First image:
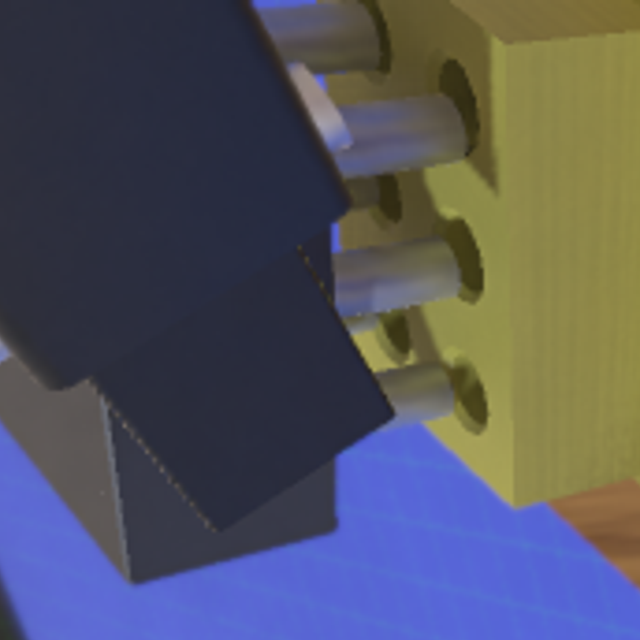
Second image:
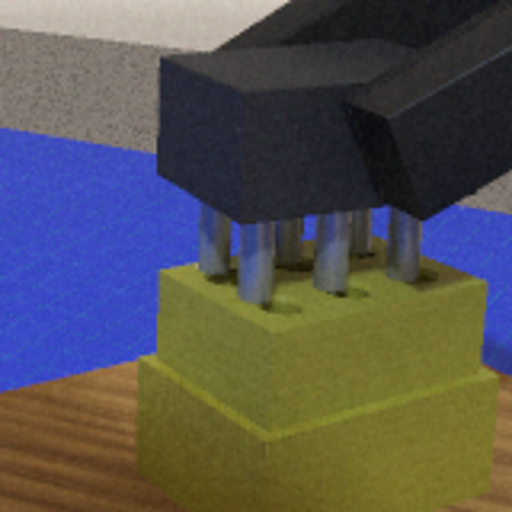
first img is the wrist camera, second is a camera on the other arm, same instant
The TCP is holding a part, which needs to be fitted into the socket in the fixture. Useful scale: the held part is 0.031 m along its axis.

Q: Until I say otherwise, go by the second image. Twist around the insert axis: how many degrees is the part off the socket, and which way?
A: 8°, clockwise
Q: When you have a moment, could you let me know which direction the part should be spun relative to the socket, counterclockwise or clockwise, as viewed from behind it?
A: Counterclockwise
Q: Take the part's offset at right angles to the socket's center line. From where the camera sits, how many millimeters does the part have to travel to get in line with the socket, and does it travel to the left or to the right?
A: 2.1 mm, to the right
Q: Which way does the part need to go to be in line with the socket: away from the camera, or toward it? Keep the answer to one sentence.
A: It needs to go toward the camera.
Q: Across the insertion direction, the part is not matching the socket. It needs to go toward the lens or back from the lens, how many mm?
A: Toward the lens, 0.8 mm.
